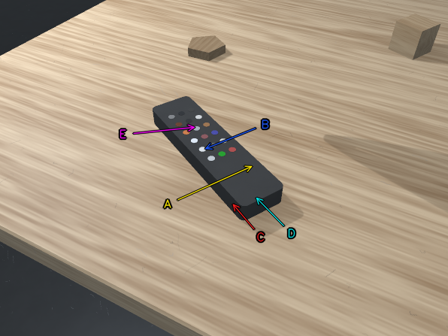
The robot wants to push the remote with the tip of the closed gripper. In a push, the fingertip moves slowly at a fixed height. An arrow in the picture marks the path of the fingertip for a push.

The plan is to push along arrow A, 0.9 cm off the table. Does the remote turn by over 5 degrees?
Yes
